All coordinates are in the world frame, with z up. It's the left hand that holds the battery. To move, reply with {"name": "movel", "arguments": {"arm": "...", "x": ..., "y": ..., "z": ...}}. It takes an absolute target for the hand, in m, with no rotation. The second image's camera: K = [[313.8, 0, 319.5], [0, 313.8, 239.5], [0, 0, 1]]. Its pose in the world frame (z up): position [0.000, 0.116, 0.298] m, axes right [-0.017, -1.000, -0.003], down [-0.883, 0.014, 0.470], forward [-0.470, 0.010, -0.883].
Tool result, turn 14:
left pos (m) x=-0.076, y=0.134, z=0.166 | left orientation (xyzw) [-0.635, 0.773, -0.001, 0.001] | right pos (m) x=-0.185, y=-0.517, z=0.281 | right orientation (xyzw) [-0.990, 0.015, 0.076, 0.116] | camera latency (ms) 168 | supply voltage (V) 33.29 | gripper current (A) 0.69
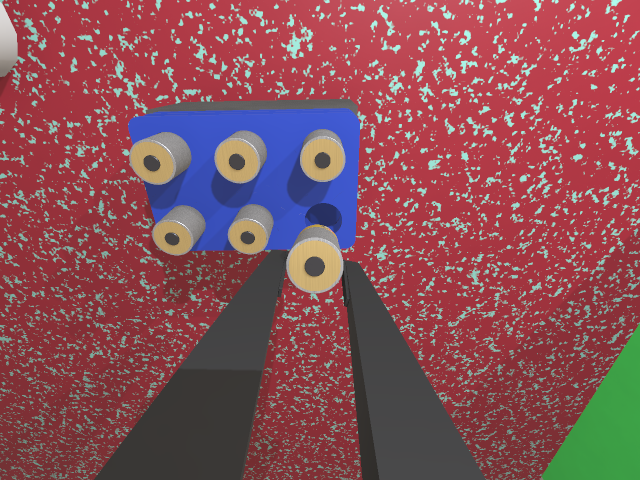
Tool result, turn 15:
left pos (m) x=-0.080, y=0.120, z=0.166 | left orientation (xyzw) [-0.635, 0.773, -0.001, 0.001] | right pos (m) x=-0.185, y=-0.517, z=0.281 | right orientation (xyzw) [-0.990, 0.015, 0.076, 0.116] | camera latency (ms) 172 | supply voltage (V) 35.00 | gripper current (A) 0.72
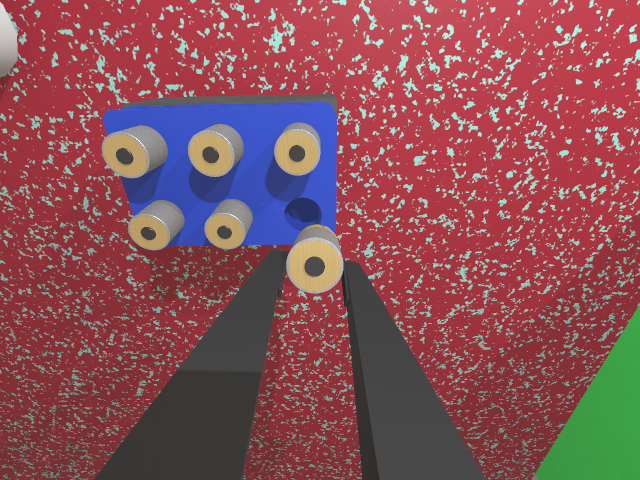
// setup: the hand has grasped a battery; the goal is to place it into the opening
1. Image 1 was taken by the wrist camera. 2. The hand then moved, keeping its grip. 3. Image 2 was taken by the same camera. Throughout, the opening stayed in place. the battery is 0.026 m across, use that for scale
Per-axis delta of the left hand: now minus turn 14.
x=-0.004, y=-0.014, z=0.000
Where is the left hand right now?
x=-0.080, y=0.120, z=0.166
